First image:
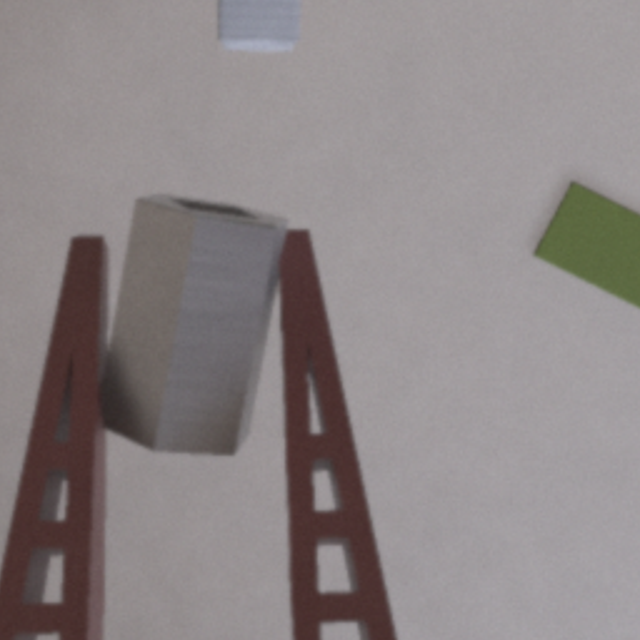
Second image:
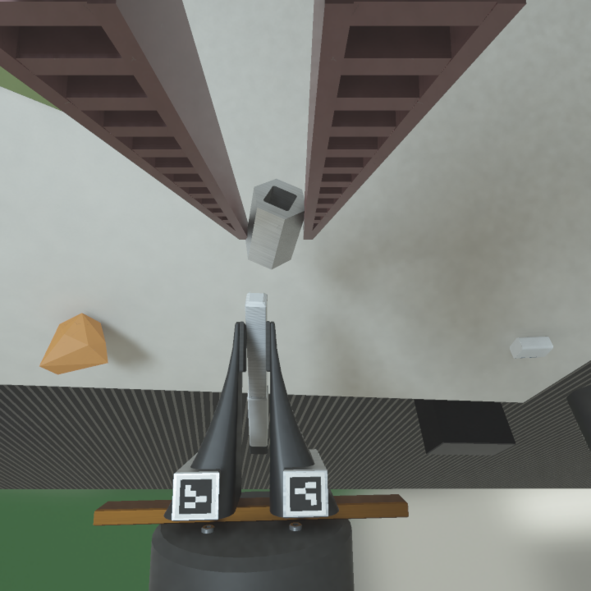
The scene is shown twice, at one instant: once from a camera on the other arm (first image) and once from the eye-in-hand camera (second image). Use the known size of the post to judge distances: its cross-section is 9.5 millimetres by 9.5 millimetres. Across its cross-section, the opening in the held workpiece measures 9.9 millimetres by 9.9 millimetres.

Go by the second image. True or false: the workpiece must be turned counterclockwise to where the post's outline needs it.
True
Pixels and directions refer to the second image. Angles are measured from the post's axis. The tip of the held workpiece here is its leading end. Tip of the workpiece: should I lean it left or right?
Right.
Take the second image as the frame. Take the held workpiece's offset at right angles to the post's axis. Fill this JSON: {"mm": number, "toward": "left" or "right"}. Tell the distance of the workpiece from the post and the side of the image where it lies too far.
{"mm": 5, "toward": "right"}
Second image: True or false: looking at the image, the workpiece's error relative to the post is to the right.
True
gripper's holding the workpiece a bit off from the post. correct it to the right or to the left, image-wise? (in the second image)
to the left
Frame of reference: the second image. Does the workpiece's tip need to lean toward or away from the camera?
It needs to lean toward the camera.
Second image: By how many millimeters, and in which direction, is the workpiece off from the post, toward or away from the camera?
3 mm away from the camera
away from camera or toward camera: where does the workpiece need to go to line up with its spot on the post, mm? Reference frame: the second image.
toward camera, 3 mm
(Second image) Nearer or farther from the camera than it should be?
farther
